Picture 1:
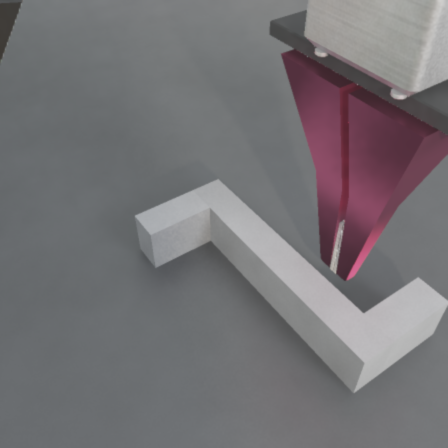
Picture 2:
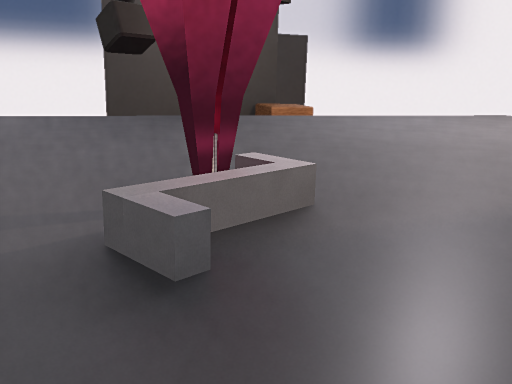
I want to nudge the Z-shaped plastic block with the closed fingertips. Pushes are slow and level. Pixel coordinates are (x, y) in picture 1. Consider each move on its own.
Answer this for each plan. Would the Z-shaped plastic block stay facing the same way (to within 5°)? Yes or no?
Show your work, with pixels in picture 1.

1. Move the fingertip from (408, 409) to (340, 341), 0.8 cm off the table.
Center of mass: (277, 272)
The line of the push goes through the center of mass.
That leaves almost no lever to turn it.
Answer: Yes

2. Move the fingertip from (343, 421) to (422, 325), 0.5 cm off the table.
Center of mass: (277, 272)
Looking along the push, its line passes 6.2 cm right of the center of mass.
Pushing on the right turns it counterclockwise.
Answer: No

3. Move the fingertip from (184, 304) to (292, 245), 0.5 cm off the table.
Center of mass: (277, 272)
Looking along the push, its line passes 1.4 cm left of the center of mass.
Pushing on the left turns it clockwise.
Answer: No
